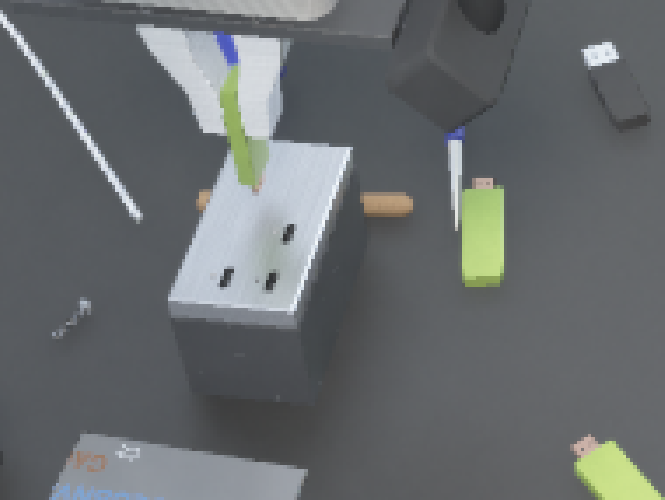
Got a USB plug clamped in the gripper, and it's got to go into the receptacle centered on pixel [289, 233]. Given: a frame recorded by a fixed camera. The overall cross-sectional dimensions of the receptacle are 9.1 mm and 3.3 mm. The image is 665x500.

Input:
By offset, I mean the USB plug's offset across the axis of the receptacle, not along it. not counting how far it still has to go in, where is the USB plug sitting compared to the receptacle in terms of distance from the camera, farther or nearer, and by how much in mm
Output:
farther, 17.7 mm

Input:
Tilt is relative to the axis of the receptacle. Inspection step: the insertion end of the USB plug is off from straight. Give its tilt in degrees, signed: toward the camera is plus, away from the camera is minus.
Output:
3°

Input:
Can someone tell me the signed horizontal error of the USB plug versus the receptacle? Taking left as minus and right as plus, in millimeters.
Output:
-6.2 mm

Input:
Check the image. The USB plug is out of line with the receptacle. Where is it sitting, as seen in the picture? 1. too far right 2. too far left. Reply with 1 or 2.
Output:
2

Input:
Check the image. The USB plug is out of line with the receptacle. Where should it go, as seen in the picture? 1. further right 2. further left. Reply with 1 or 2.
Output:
1
